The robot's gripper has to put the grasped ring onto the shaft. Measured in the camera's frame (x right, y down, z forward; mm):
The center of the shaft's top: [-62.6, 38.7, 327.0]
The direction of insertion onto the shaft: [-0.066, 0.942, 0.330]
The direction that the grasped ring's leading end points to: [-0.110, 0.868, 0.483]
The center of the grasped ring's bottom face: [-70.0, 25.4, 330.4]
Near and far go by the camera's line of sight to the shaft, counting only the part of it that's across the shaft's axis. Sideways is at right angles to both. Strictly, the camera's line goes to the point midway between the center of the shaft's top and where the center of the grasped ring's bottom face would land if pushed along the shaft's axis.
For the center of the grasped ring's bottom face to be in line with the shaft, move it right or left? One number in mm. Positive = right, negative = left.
6.6

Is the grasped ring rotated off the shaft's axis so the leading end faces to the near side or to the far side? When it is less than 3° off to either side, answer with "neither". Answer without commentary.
Far side

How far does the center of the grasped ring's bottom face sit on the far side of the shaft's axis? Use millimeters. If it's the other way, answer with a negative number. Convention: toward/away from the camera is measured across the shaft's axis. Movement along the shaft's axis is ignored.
8.9

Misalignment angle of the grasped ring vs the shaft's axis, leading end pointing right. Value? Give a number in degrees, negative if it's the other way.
-0.8
